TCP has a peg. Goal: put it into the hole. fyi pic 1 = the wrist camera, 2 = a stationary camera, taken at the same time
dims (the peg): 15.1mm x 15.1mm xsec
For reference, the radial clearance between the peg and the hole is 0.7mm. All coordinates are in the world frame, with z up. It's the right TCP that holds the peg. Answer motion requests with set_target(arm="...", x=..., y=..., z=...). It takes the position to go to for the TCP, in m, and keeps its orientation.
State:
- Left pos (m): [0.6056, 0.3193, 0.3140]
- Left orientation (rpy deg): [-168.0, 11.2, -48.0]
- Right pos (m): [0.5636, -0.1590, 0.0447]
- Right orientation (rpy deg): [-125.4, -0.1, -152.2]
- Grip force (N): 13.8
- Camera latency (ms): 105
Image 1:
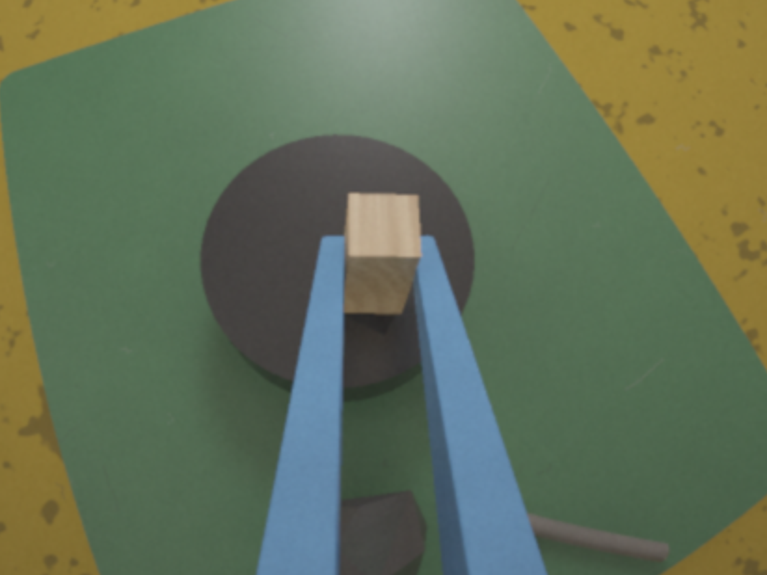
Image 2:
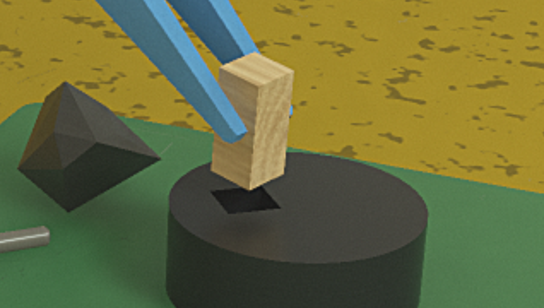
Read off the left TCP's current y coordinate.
0.3193
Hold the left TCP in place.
set_target(arm="left", x=0.6056, y=0.3193, z=0.3140)
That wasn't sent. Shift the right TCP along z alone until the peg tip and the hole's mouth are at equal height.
set_target(arm="right", x=0.5636, y=-0.1590, z=0.0358)
